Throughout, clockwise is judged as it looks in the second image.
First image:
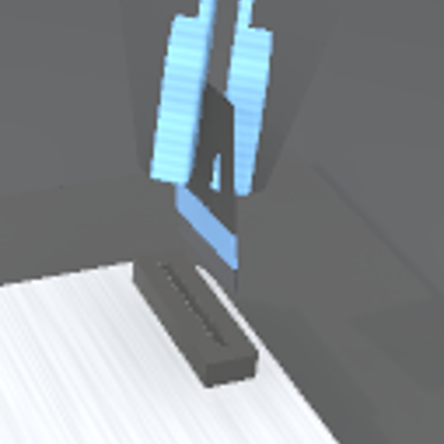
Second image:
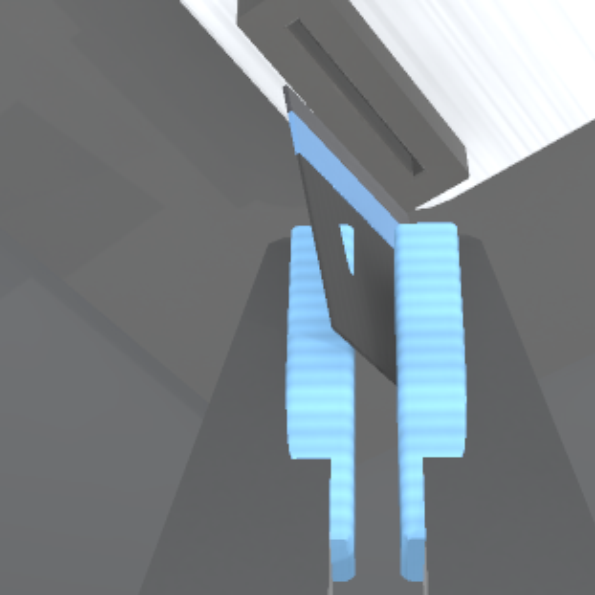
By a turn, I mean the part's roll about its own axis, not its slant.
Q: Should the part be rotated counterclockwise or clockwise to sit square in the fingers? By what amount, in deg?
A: Clockwise, 32°
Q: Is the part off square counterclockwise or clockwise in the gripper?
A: Counterclockwise
